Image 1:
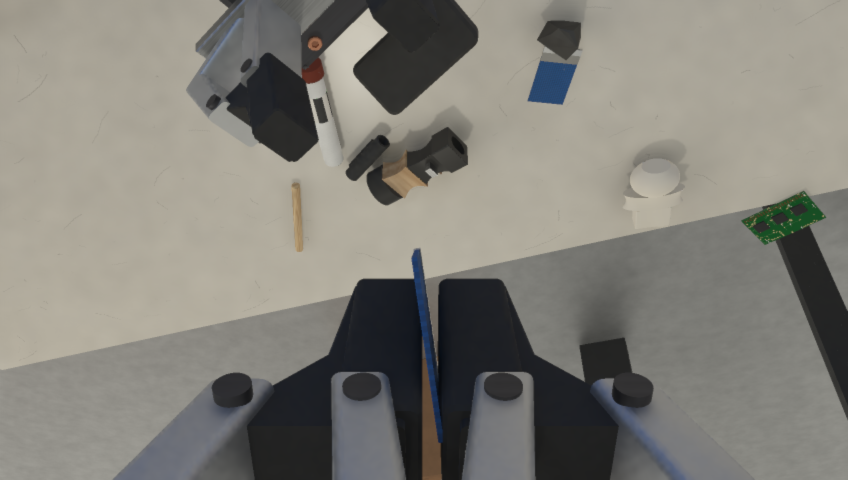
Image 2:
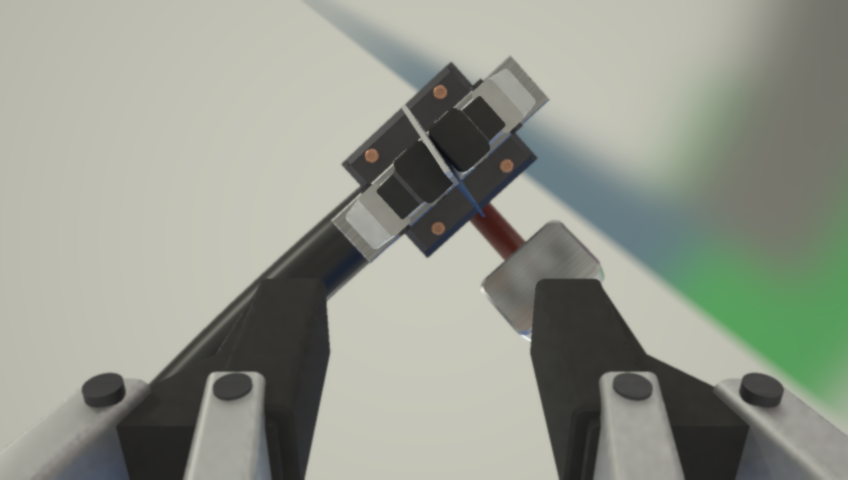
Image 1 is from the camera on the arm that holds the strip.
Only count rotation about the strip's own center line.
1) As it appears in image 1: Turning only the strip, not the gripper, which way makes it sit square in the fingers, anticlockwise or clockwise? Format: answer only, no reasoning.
Clockwise
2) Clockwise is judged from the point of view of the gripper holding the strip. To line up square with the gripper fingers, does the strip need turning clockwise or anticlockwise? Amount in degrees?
Clockwise, 8.3°
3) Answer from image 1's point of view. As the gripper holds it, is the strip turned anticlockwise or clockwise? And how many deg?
Anticlockwise, 8.3°
